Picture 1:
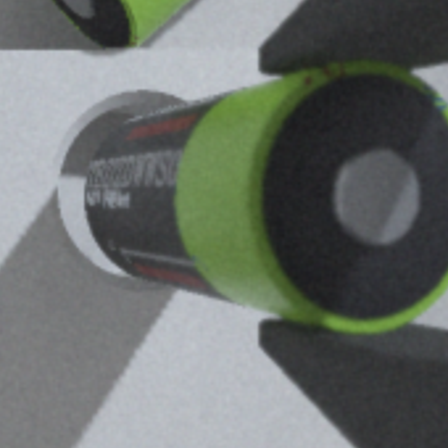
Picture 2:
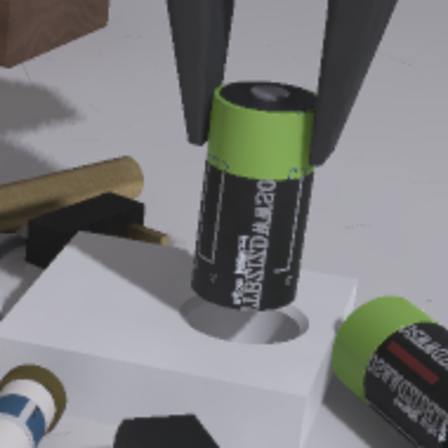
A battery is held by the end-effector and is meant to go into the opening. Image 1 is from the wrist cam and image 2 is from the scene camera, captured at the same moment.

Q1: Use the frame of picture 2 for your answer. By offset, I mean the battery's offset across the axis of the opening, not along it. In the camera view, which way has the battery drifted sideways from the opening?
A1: To the left
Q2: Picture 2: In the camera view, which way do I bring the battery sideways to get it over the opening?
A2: To the right
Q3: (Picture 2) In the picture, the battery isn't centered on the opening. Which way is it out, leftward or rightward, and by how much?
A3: Leftward, 1 mm
